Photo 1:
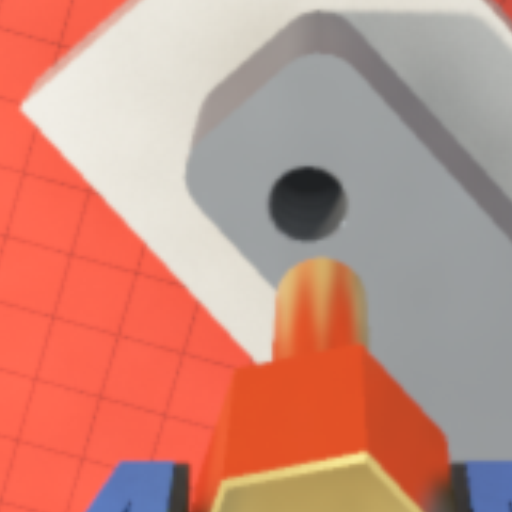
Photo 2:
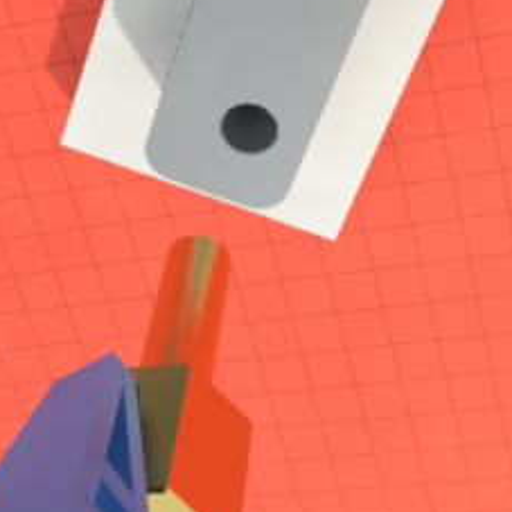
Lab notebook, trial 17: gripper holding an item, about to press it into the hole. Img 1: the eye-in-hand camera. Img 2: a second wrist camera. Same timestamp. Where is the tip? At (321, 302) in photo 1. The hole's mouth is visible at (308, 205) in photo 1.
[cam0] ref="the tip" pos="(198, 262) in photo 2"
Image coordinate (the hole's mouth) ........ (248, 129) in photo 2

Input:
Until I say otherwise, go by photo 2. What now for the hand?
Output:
Move the item 4.2 mm right and 0.9 mm to the near side. Then guide it straight in.
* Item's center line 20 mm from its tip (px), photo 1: (320, 383)
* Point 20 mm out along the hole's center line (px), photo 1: (306, 261)
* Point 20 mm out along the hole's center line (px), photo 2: (238, 188)
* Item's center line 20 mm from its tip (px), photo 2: (180, 348)
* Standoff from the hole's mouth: 41.1 mm
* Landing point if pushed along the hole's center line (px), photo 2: (226, 128)
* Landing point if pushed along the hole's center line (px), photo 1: (321, 178)

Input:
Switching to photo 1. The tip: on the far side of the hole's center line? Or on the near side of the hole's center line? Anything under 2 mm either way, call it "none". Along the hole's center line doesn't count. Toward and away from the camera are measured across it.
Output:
Near side

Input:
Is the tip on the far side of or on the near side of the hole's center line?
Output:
Near side
